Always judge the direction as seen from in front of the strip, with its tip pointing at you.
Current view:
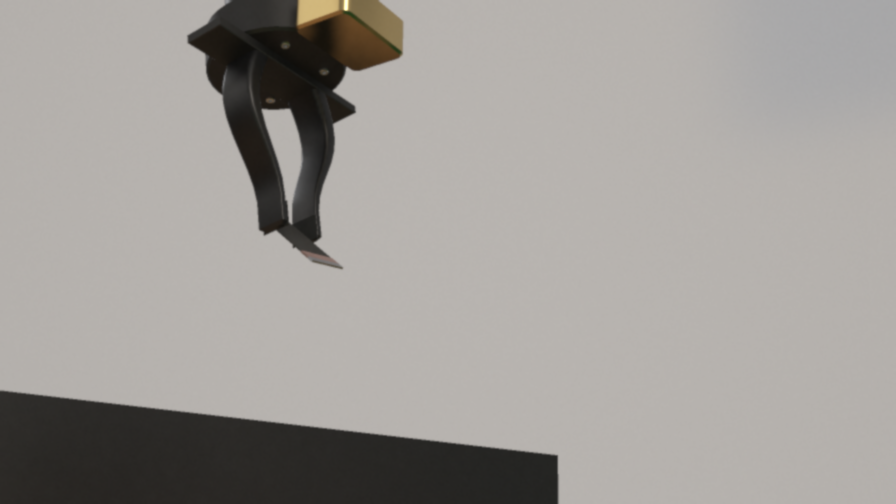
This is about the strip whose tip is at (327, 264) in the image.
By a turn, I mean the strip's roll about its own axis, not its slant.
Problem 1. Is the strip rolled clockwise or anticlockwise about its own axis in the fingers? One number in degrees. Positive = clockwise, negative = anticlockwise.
-7
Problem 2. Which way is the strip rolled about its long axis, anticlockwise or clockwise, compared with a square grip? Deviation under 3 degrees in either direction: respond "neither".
Anticlockwise
